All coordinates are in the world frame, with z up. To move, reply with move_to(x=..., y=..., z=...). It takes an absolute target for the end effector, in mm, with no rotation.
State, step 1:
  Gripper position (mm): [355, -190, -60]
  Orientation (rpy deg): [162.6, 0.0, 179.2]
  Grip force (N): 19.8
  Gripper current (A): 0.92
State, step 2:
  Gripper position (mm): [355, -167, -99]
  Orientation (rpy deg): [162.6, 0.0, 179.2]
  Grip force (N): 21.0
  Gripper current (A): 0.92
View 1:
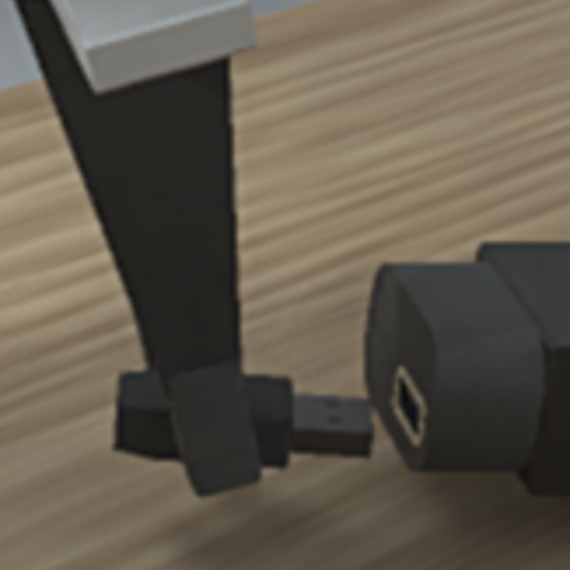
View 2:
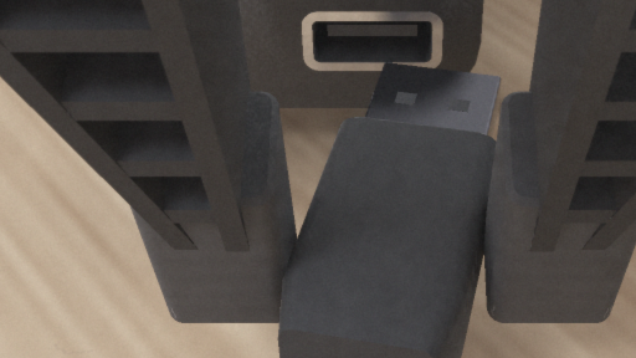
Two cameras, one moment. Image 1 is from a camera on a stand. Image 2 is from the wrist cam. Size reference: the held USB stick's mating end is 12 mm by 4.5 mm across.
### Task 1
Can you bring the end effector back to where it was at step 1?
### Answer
move_to(x=355, y=-190, z=-60)
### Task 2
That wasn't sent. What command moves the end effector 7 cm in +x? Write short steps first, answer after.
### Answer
Now at [355, -167, -99]
Move by [70, 0, 0]
x: 355 + 70 = 425
y: -167 + 0 = -167
z: -99 + 0 = -99
=> move_to(x=425, y=-167, z=-99)
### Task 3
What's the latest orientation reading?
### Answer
[162.6, 0.0, 179.2]
